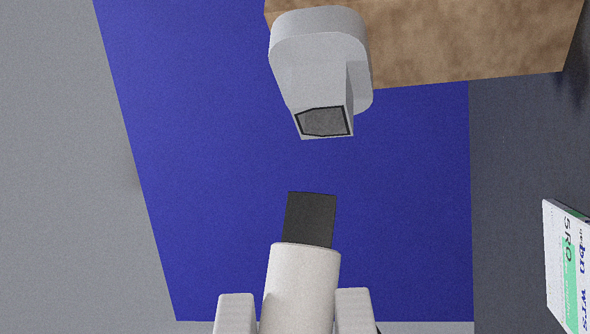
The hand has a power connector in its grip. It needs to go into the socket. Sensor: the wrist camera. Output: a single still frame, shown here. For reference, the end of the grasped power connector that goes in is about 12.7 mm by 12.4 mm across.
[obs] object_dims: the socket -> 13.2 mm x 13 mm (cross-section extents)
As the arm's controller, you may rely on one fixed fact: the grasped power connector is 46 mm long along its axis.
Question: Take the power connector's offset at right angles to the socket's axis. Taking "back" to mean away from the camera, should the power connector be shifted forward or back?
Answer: back

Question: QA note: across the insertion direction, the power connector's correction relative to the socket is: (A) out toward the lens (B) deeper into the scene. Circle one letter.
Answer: B

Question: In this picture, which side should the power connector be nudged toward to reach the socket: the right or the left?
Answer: It should be nudged toward the right.

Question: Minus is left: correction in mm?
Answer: 1.7 mm

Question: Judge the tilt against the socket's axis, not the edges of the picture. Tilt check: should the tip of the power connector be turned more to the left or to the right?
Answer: left

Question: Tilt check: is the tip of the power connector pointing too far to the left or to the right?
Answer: right

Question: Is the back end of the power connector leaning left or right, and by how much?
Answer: Left, 5°

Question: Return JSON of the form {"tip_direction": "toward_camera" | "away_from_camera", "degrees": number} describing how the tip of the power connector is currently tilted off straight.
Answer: {"tip_direction": "toward_camera", "degrees": 15}

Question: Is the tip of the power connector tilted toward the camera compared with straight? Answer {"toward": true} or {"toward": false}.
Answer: {"toward": true}

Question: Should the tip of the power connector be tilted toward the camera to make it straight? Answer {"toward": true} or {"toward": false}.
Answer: {"toward": false}
